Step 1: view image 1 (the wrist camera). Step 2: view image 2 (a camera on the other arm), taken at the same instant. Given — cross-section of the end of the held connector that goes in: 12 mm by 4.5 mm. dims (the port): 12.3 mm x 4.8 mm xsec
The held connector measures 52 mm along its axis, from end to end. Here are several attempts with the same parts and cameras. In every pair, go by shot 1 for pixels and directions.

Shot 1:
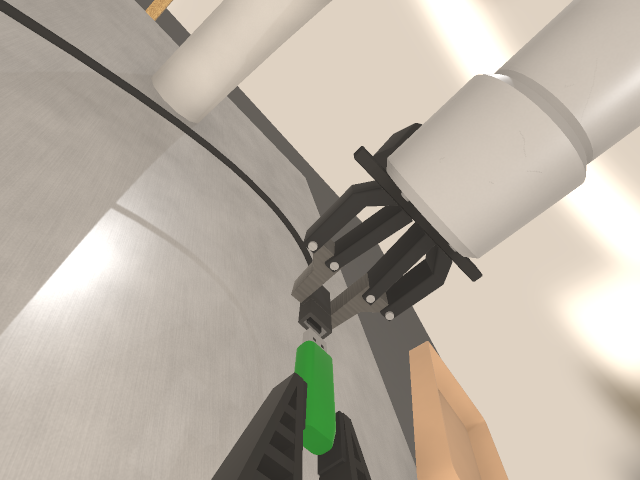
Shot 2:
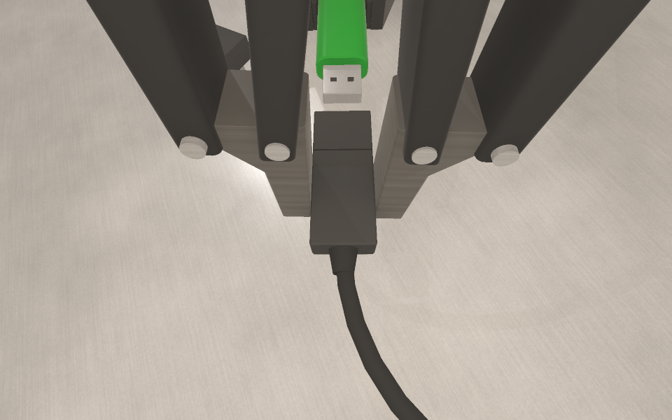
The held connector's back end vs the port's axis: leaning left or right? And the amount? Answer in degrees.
0 deg
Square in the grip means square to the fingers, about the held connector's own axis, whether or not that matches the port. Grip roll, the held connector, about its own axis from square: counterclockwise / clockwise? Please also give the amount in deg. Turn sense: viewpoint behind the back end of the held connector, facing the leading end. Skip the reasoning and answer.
0 deg
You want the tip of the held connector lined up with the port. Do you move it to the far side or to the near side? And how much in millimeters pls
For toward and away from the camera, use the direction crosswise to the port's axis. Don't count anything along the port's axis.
0.0 mm
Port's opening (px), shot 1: [315, 327]
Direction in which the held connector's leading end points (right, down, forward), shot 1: [0.00, -0.34, 0.94]

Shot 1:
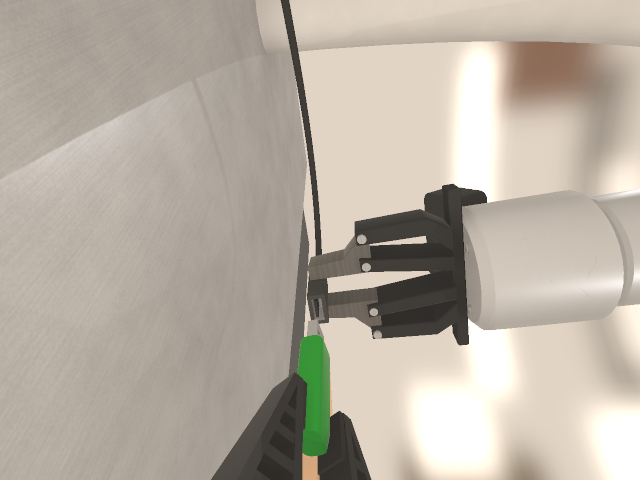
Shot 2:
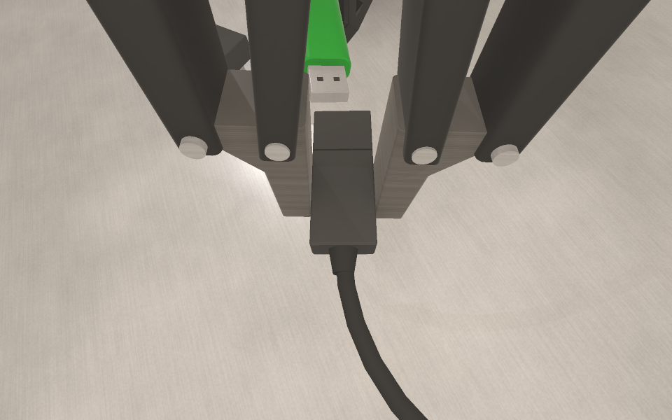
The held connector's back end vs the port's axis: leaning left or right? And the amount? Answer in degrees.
1 deg left
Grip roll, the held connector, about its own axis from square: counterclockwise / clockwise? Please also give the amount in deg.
27 deg clockwise
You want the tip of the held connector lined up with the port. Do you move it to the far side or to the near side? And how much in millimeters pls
4.1 mm to the near side
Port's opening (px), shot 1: [318, 309]
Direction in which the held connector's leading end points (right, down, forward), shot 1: [0.02, -0.46, 0.89]

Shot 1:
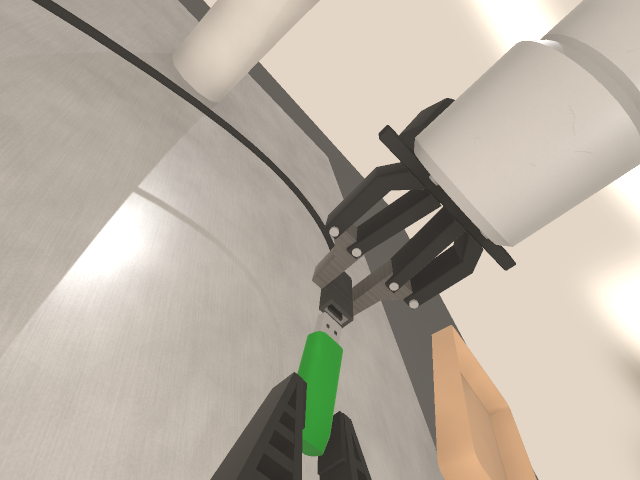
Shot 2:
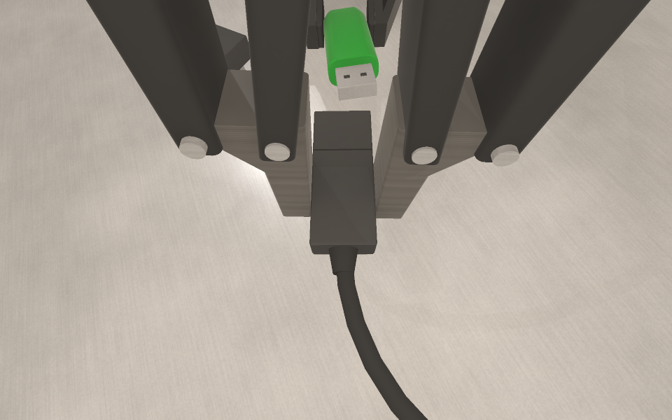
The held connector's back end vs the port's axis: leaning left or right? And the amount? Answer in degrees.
7 deg left
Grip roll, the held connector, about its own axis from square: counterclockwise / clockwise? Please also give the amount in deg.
4 deg clockwise
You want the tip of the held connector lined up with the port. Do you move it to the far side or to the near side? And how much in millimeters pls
4.0 mm to the far side
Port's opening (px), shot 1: [336, 314]
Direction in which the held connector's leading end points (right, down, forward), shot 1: [0.19, -0.59, 0.78]

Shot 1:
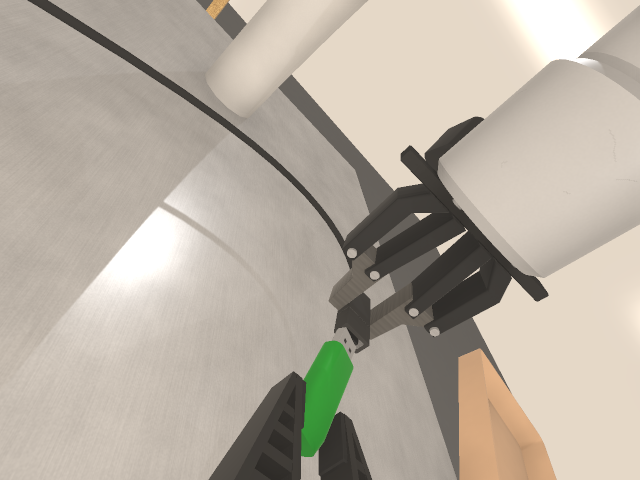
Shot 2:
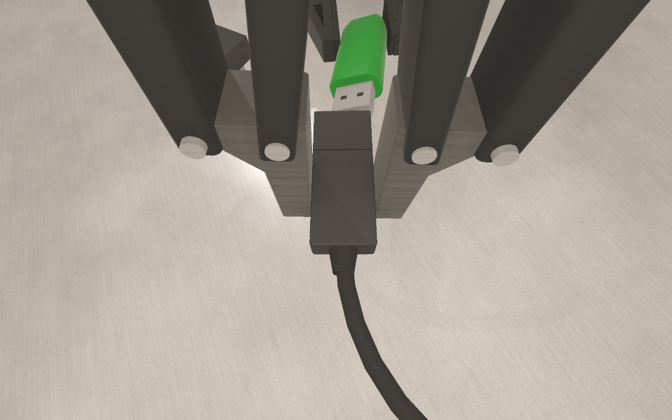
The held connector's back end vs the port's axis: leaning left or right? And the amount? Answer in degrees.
13 deg left
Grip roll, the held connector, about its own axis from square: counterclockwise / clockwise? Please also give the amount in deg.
15 deg clockwise
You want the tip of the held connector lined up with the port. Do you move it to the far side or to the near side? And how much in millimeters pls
2.0 mm to the far side
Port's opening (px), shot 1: [351, 338]
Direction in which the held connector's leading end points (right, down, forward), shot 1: [0.38, -0.39, 0.84]

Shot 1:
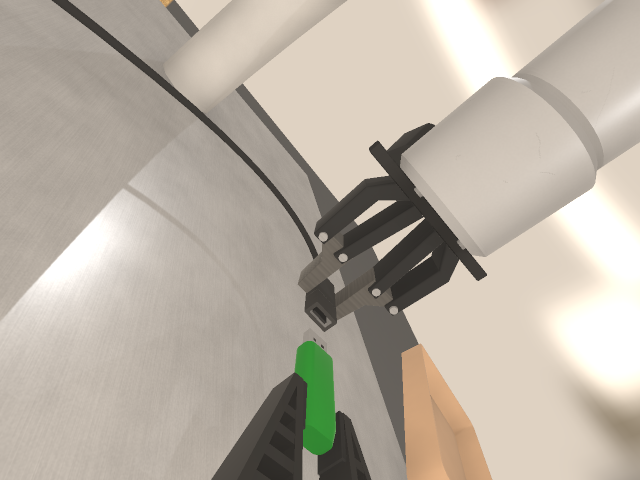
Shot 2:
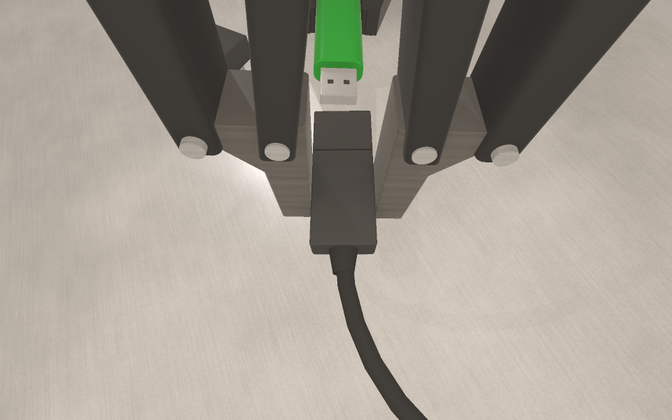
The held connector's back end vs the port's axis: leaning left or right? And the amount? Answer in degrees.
0 deg
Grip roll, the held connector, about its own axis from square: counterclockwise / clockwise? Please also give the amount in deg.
0 deg
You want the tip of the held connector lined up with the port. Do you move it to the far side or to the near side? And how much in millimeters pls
3.8 mm to the near side
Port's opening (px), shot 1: [320, 317]
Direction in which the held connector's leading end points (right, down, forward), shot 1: [0.00, -0.34, 0.94]
